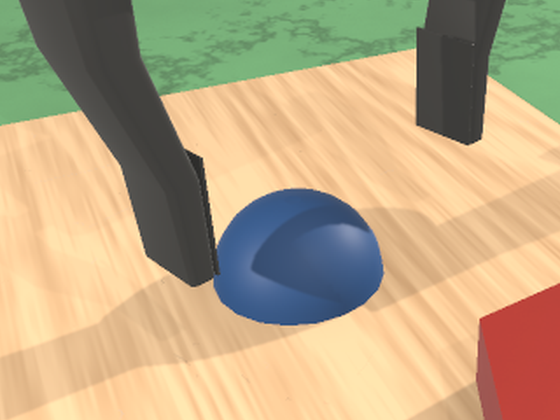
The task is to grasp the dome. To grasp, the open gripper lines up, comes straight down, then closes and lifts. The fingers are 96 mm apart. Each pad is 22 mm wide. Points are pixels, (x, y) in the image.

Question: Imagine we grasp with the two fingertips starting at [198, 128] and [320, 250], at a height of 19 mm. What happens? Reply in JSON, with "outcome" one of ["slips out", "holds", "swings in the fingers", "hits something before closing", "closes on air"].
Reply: {"outcome": "hits something before closing"}
